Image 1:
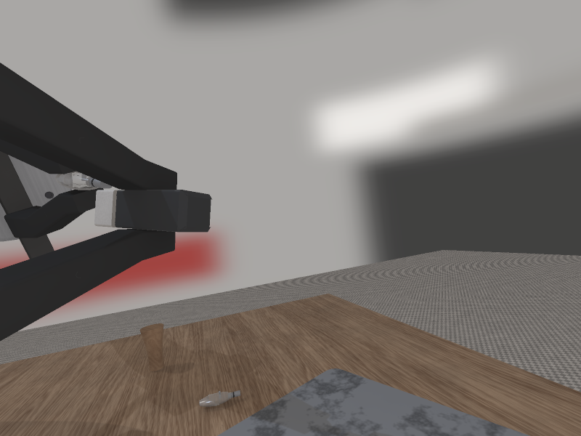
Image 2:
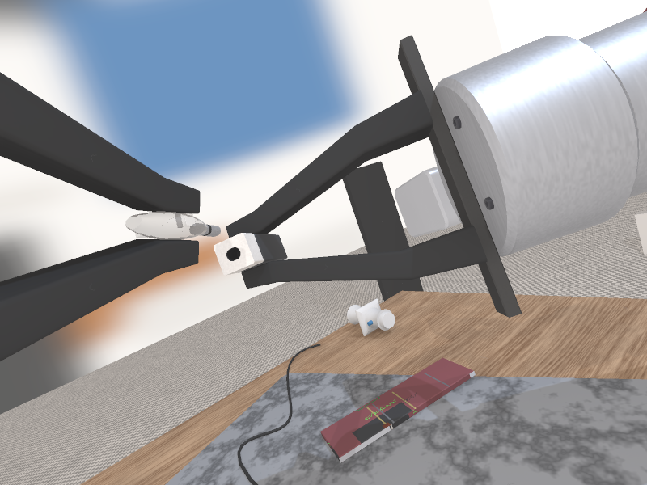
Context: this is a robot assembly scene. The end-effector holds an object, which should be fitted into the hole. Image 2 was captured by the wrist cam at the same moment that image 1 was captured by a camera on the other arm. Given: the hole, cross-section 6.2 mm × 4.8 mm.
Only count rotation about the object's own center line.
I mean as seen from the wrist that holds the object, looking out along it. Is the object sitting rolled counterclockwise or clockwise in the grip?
Counterclockwise
